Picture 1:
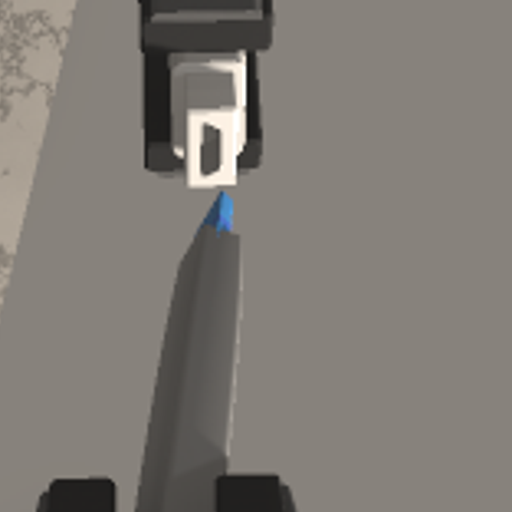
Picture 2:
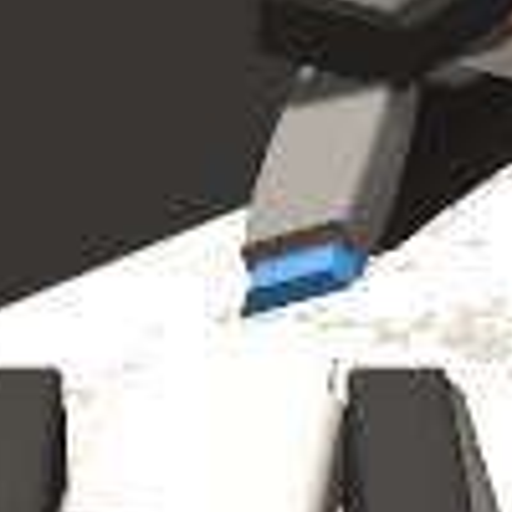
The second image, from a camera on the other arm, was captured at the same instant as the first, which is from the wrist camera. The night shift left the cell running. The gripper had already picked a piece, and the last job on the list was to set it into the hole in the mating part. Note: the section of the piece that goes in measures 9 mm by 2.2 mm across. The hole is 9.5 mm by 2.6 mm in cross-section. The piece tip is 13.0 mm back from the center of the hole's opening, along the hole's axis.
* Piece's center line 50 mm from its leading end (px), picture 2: [355, 97]
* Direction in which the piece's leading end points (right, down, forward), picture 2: [-0.16, 0.41, -0.90]
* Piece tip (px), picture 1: [215, 215]
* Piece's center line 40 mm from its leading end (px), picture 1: [179, 495]

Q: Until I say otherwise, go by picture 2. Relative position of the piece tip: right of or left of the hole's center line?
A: Right

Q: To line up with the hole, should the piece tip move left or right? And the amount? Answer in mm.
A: Left, 1.7 mm
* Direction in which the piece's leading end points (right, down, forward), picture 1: [0.11, -0.81, 0.58]
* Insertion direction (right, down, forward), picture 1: [-0.03, -0.81, 0.59]
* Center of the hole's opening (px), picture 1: [211, 150]
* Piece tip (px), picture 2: [291, 291]

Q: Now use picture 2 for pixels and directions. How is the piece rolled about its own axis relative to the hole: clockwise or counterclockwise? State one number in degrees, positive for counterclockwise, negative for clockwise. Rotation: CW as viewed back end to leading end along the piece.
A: -21

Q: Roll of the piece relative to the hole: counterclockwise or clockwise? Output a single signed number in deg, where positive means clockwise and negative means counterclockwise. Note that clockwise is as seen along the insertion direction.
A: 21
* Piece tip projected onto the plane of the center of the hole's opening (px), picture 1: [211, 140]
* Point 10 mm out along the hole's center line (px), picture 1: [214, 207]
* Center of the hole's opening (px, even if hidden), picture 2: [242, 380]
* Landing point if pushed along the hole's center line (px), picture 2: [266, 383]
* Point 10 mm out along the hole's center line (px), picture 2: [263, 309]

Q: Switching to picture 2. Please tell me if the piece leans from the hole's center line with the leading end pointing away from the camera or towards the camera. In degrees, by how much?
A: Towards, 8°

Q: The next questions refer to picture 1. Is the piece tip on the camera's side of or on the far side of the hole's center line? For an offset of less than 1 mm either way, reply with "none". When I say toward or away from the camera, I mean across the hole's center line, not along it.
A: Camera's side

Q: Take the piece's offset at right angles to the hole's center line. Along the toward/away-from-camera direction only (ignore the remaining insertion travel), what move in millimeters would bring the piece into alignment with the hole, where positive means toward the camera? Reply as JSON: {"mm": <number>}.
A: {"mm": -1.7}

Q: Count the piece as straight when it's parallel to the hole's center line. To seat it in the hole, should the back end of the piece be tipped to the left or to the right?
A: right
